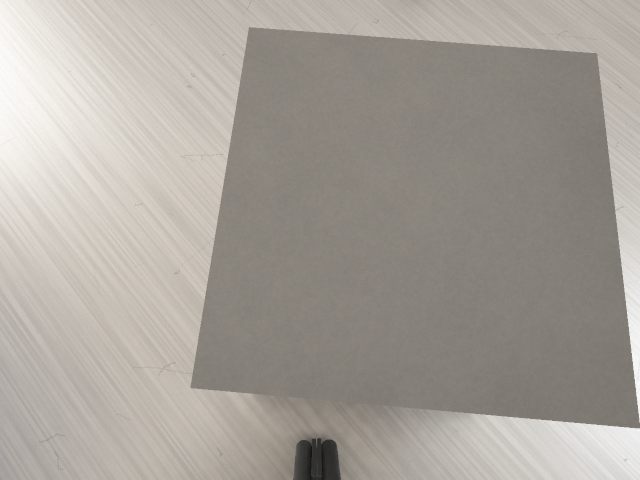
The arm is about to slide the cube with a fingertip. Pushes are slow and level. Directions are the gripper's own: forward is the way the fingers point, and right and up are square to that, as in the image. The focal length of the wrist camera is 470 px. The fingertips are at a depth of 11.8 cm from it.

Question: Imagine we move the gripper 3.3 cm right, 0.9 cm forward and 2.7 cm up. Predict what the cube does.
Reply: It slides, and turns counterclockwise by about 25° (seen from above).
